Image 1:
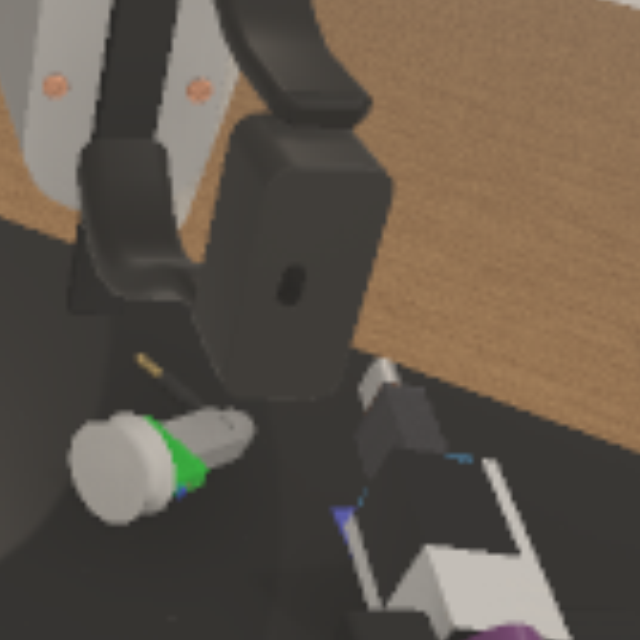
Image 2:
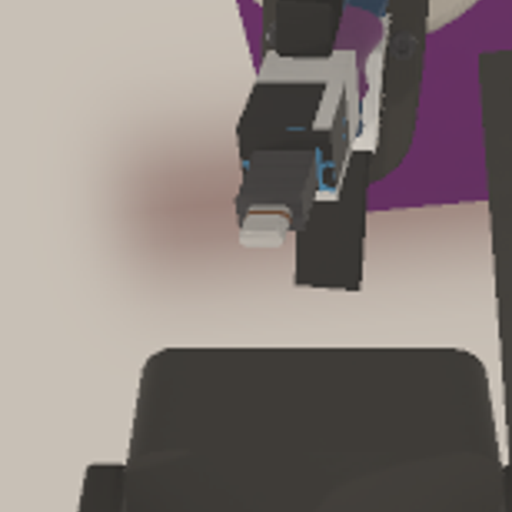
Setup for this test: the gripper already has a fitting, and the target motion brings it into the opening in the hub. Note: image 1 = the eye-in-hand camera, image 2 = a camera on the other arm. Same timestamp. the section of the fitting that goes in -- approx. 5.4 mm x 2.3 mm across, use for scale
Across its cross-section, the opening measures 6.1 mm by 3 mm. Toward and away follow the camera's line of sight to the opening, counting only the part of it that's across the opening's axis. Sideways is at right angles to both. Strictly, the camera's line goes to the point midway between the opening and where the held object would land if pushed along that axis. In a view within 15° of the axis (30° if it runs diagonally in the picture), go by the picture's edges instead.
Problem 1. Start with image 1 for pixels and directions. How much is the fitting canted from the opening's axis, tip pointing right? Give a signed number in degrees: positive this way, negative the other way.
+9
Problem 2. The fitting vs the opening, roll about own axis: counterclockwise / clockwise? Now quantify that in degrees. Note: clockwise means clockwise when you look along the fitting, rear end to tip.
clockwise, 5 degrees
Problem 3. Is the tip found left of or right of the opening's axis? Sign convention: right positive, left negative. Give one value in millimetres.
+2.6
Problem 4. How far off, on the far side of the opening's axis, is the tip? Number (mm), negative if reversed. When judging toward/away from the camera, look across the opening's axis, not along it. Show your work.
Image 1: tip at (375, 376), opening at (291, 286)
Image 2: tip at (260, 239), opening at (309, 395)
Let g be the gap along the axis, d the offset away from image 1's camera, and s the offset to the right in image 1
s ≈ 2.6 mm
In image 1 it looks 12.3 mm out along the axis: 0.59 g + 0.81 d - 0.01 s = 12.3
In image 2 it looks 17.8 mm out along the axis: 0.61 g - 0.48 d - 0.63 s = 17.8
Solving: g = 27.9 mm, d = -5.1 mm
Final answer: -5.1
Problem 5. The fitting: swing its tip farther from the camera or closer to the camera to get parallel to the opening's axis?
farther
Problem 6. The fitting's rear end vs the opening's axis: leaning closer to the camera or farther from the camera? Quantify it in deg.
farther, 6 degrees
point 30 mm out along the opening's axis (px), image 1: (379, 432)
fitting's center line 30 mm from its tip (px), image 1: (460, 613)
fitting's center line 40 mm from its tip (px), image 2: (319, 72)
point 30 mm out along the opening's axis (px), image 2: (310, 238)
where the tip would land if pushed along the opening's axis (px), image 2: (251, 386)
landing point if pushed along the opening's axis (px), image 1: (293, 246)
